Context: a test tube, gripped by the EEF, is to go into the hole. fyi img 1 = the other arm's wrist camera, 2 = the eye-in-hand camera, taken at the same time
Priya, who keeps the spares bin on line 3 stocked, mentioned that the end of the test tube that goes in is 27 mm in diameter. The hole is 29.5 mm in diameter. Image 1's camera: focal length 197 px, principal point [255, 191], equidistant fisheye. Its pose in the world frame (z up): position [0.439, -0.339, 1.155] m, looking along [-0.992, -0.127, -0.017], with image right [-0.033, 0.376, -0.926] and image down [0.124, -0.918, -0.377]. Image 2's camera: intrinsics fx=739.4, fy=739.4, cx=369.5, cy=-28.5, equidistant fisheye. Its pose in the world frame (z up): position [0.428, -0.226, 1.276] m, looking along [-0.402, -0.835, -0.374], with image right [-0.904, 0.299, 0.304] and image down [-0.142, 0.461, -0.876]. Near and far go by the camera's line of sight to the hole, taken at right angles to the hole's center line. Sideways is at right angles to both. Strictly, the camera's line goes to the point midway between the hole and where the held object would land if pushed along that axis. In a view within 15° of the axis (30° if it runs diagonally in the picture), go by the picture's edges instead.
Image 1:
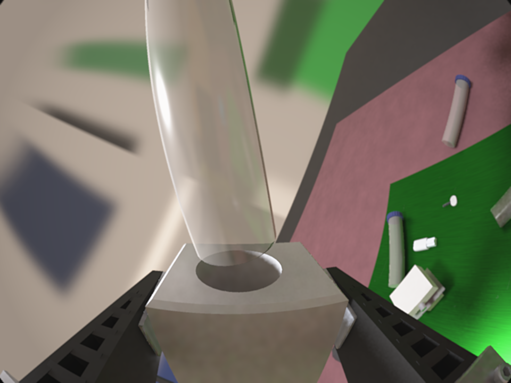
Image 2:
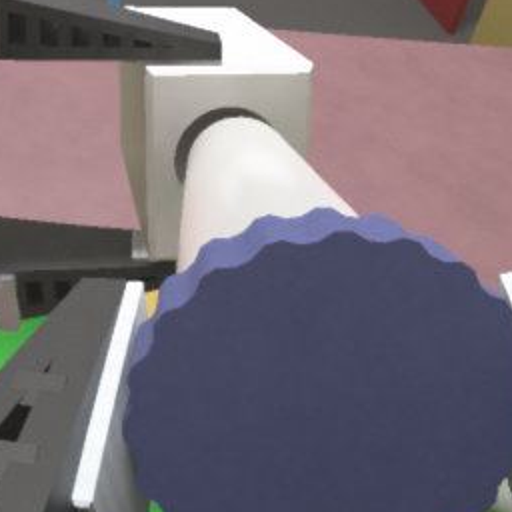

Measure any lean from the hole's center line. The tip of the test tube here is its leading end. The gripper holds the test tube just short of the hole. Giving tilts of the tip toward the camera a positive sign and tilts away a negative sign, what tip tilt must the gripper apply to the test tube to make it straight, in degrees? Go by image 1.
+10°

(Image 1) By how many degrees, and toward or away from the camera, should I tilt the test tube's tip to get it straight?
10 degrees, toward the camera.

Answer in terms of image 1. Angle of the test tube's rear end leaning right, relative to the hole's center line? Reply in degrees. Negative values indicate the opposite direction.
-12

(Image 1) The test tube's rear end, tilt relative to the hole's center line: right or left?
left

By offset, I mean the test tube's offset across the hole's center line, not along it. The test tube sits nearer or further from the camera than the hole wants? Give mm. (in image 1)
Further, 0.9 mm.

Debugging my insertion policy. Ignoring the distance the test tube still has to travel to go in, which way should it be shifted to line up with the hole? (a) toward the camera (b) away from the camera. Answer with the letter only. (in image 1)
a
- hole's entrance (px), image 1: [238, 267]
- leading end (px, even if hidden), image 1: [236, 242]
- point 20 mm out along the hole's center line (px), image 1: [237, 211]
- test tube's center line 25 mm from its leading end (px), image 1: [217, 168]
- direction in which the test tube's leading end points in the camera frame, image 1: [0.18, 0.93, 0.31]
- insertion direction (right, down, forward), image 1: [-0.01, 0.99, 0.12]
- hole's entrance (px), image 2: [228, 159]
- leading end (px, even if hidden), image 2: [239, 169]
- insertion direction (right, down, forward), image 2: [-0.39, -0.11, 0.91]
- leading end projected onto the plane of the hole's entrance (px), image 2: [231, 157]
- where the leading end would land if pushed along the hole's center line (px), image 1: [236, 266]

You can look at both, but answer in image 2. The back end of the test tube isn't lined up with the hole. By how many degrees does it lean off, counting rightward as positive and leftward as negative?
-2°

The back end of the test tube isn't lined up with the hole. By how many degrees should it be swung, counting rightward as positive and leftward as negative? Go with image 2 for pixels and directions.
+2°
